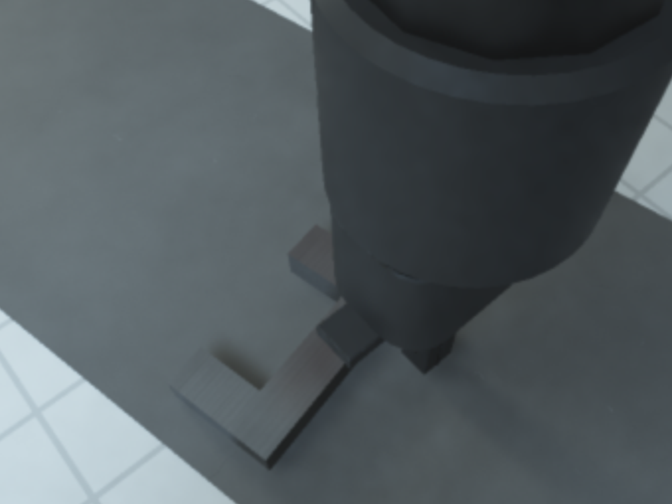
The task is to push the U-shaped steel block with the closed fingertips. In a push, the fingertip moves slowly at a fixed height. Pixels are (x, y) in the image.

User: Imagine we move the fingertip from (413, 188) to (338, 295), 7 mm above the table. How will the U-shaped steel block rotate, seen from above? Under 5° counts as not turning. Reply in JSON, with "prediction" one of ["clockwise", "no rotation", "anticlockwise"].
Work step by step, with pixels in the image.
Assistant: In the image, it goes mostly down.
The center of mass is at (304, 346).
The push's line passes through the center of mass.
Pushing down, through the center of mass, slides it with almost no turn.
Answer: {"prediction": "no rotation"}
